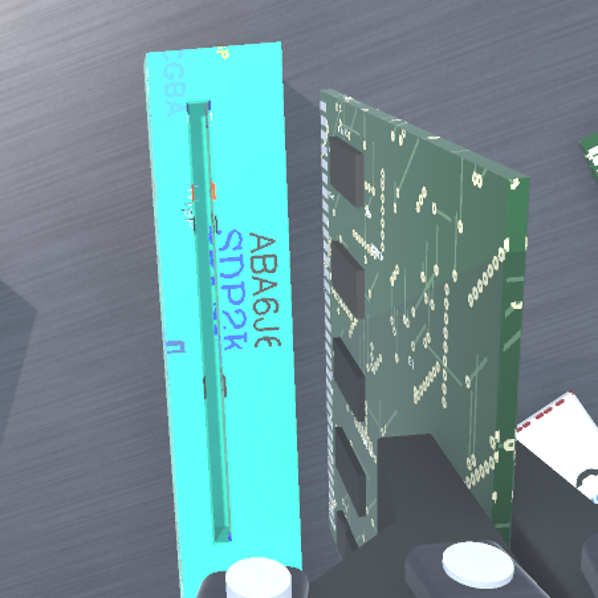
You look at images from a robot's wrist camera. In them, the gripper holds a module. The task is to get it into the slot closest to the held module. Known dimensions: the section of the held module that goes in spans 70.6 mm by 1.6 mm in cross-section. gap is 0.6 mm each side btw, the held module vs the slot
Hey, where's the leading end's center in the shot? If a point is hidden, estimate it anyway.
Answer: (330, 326)

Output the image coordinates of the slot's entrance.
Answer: (211, 334)

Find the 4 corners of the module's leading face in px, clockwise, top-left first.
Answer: (319, 100), (331, 99), (338, 519), (329, 520)

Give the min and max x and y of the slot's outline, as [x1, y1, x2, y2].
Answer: [189, 104, 232, 542]

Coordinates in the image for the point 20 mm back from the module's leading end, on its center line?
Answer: (364, 382)

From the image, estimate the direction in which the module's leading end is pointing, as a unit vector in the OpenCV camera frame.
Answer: [0.02, -0.32, 0.95]

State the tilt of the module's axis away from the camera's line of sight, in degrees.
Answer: 25

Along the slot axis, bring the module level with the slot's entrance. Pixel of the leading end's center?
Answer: (322, 318)

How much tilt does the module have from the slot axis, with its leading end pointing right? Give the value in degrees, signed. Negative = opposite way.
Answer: 0

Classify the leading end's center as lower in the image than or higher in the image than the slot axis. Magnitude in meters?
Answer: 0.0027 m higher

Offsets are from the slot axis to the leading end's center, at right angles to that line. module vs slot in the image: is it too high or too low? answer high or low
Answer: high

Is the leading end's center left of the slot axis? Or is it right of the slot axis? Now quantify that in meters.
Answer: 0.0173 m right

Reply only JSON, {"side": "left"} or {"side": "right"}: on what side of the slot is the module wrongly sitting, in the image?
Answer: {"side": "right"}

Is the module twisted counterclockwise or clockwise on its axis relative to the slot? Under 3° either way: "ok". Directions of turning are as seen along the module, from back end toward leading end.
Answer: ok

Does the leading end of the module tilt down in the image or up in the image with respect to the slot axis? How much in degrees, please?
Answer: 7° up
